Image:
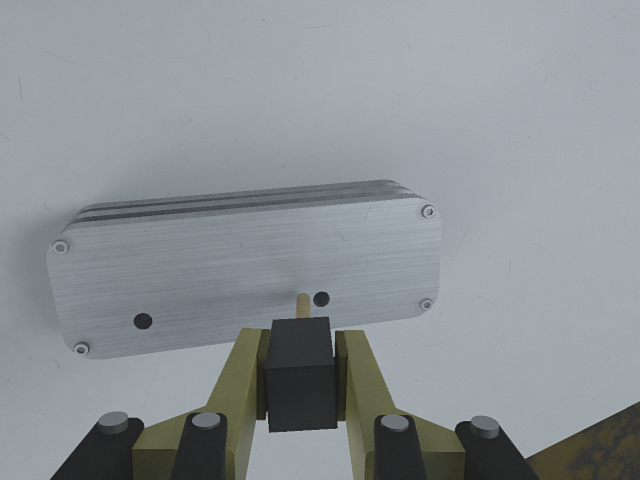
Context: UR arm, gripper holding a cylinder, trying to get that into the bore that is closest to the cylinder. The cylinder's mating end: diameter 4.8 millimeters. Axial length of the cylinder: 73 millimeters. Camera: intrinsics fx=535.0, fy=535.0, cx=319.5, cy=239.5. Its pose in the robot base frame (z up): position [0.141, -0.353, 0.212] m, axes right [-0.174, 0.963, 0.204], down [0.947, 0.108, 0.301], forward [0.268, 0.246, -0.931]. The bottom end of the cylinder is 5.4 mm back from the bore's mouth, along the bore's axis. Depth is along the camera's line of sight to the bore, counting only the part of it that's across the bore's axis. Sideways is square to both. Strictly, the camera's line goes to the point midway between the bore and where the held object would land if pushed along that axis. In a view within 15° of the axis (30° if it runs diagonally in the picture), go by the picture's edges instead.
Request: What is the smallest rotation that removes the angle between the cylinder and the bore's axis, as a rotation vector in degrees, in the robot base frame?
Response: [-11, 4, 0]
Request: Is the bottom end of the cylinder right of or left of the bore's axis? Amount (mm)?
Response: left, 5.9 mm
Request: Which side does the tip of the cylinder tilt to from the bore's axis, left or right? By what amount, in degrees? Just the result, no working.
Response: right, 7 deg
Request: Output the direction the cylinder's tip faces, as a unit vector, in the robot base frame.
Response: [0.08, 0.20, -0.98]
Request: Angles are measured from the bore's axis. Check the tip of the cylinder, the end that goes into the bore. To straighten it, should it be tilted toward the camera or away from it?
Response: Toward the camera
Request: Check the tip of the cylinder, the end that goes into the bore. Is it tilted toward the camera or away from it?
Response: Away from it
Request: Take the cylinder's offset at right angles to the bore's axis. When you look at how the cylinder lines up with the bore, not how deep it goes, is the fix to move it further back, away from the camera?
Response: Yes
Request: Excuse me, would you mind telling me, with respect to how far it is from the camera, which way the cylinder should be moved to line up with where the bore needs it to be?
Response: Farther from the camera
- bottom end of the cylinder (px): (303, 299)
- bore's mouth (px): (321, 299)
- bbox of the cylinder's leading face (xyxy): [296, 292, 310, 305]
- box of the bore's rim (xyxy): [313, 291, 329, 307]
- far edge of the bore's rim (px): (324, 306)
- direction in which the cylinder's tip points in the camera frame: [-0.02, -0.20, 0.98]
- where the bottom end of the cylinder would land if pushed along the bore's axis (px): (300, 293)
